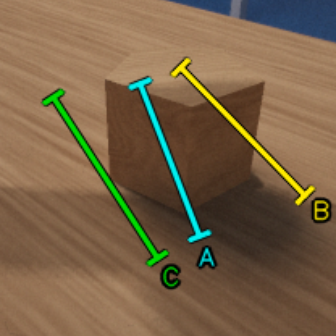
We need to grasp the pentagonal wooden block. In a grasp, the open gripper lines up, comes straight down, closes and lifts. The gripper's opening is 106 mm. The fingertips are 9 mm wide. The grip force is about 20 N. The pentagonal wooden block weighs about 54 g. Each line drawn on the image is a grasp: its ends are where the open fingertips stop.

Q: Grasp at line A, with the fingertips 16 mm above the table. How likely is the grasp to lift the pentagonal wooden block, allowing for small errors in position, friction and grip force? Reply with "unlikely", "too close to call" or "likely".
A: likely
